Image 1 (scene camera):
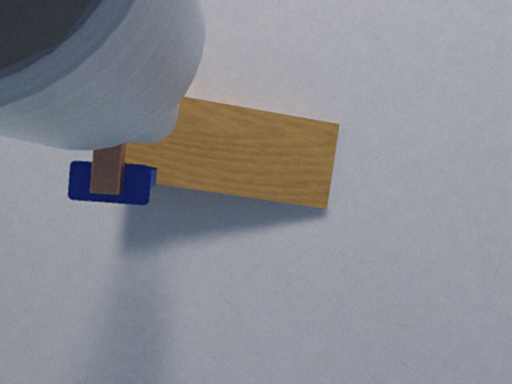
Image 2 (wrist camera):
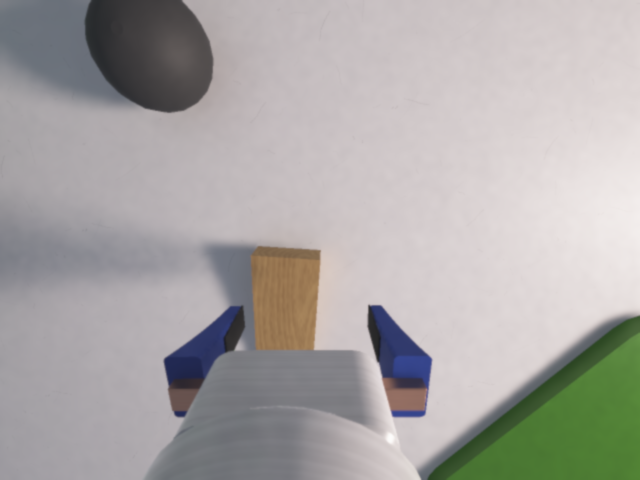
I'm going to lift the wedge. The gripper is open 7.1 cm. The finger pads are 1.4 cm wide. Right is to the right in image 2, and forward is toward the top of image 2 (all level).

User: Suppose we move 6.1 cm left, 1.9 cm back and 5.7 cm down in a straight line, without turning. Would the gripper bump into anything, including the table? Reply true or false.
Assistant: true
